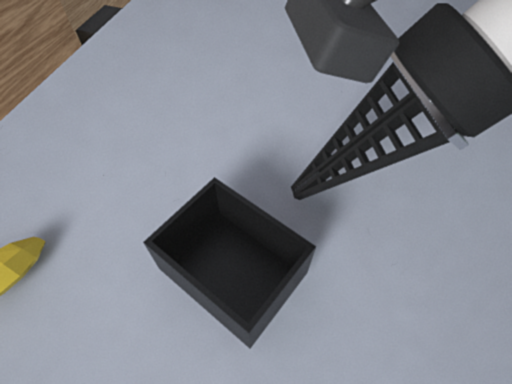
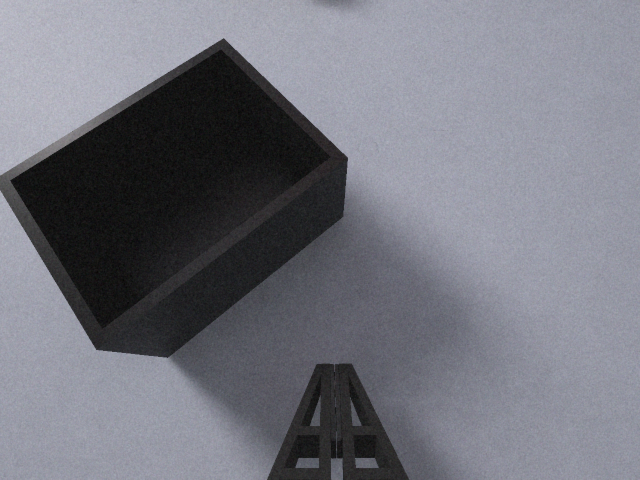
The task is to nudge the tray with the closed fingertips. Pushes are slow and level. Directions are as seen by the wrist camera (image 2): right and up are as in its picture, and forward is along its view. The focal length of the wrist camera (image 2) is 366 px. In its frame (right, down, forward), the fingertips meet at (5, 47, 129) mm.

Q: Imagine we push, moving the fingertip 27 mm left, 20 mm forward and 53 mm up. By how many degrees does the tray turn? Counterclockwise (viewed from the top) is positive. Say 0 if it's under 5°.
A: 13
